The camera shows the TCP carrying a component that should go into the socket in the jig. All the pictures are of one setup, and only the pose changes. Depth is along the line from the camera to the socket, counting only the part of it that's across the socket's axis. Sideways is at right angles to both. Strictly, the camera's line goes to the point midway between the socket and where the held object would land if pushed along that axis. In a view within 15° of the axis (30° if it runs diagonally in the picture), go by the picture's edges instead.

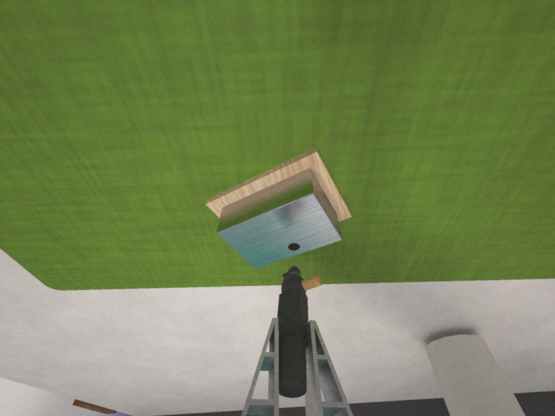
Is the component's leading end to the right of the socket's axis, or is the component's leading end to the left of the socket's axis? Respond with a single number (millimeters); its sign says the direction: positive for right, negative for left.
-1

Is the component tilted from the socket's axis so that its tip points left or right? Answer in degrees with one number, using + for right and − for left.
3.2

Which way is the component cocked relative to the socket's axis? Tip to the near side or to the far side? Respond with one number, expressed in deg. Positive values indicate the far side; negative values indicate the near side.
14.9

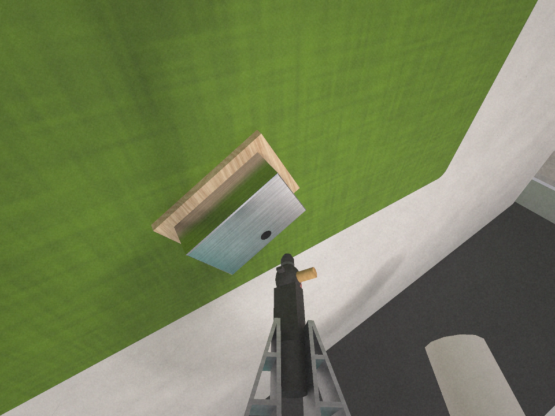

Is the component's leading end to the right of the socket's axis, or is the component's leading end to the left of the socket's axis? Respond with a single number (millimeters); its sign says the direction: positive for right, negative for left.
3

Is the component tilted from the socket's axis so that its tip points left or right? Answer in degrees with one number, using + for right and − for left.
27.9

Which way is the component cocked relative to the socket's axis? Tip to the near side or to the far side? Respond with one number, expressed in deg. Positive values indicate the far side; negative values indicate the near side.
14.2

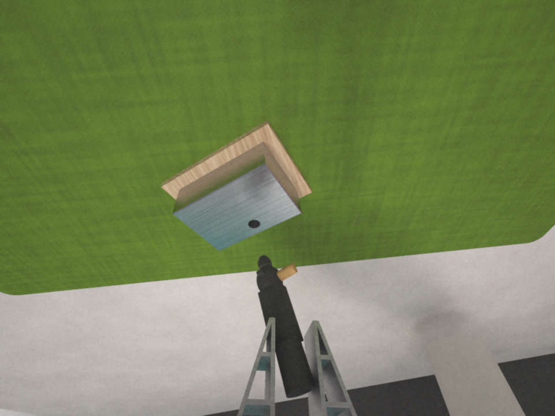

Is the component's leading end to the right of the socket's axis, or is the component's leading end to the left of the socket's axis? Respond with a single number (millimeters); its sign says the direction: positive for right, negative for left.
4

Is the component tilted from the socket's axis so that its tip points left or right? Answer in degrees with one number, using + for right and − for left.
-10.1

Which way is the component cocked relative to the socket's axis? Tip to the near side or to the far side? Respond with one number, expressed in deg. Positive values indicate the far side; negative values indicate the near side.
0.5

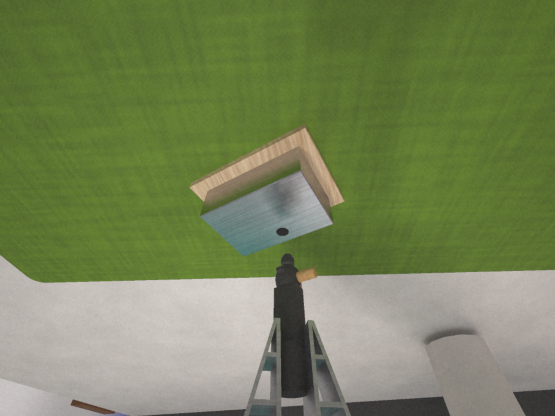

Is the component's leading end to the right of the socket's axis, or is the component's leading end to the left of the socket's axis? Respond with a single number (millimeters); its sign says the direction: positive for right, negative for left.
2

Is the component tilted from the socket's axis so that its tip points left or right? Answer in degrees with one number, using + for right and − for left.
0.0

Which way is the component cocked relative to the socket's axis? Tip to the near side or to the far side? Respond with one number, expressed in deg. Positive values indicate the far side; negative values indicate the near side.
0.0

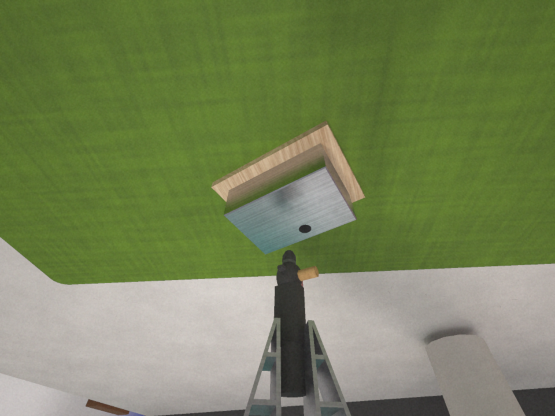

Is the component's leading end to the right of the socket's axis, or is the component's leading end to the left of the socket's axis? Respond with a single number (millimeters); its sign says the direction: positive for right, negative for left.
-10

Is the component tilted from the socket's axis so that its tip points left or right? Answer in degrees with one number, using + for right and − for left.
1.5

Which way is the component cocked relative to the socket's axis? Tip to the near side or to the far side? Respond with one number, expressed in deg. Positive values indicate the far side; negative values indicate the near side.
-4.1

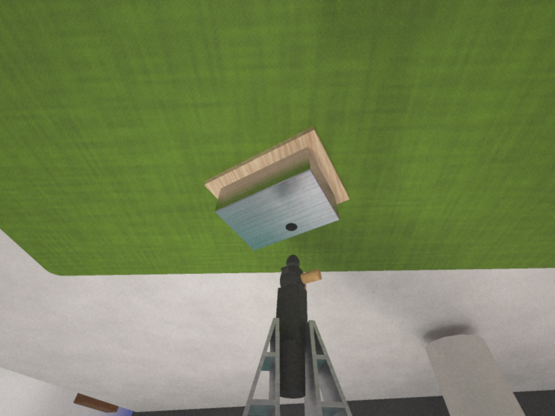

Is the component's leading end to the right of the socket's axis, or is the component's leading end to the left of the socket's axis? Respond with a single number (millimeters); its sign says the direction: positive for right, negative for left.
0

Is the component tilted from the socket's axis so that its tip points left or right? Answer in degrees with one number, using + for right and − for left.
2.8

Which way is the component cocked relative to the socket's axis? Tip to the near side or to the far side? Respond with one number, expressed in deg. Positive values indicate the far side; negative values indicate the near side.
1.4

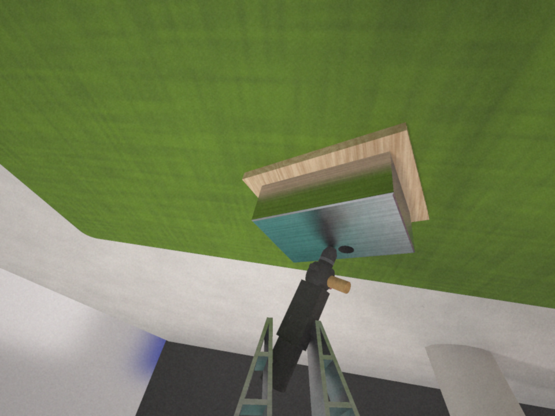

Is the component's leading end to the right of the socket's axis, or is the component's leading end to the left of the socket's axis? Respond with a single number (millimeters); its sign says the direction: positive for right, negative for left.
-7

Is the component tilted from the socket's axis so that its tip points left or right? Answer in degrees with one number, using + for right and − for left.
18.4

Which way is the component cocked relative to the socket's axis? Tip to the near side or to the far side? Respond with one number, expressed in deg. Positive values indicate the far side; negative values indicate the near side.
-12.7

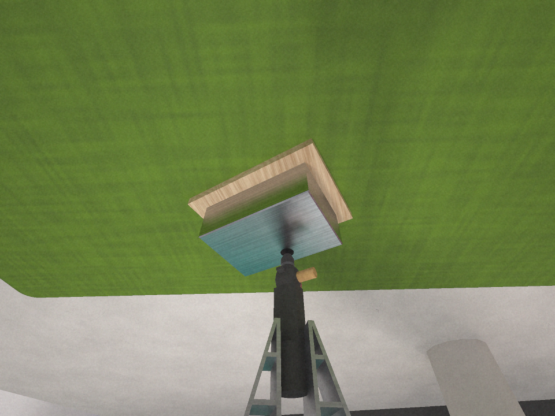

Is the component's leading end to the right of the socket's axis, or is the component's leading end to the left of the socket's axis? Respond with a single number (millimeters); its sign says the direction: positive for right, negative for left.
0

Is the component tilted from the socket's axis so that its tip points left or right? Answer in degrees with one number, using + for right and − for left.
0.0

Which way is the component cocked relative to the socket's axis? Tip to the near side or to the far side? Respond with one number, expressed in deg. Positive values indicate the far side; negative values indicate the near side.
0.0
